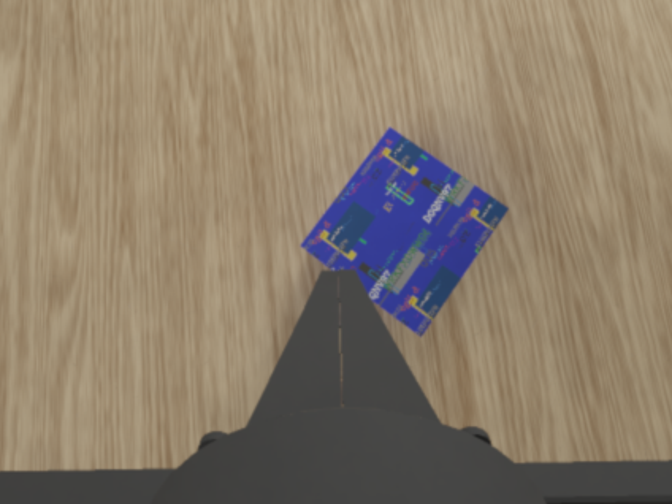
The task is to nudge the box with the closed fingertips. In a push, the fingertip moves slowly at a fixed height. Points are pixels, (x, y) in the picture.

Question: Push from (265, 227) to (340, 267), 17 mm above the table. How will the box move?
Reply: It slides, and turns counterclockwise by about 25° (seen from above).
